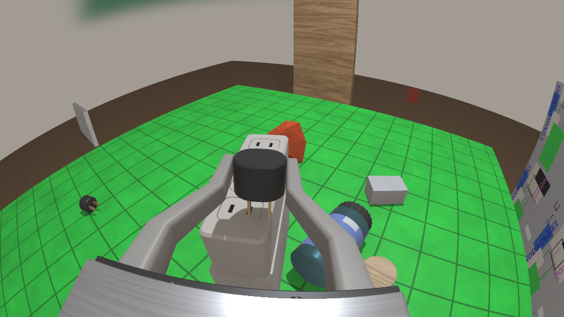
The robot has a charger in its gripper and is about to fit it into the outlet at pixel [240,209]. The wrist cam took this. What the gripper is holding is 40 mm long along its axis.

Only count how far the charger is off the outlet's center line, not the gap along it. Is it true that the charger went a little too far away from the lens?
No
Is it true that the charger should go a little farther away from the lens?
Yes
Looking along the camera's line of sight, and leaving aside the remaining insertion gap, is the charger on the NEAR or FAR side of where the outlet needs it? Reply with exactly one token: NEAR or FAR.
NEAR
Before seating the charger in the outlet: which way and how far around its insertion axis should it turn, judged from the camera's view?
clockwise 6°
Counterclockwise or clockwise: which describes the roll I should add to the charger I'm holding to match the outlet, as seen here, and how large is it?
Clockwise, 6°.
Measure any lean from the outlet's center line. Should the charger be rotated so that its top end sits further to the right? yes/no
no
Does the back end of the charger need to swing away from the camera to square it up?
No
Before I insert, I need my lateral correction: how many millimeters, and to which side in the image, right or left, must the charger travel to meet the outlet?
11.9 mm, left
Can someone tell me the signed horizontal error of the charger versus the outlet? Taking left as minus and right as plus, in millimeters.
+11.9 mm
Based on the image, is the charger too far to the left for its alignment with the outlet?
No
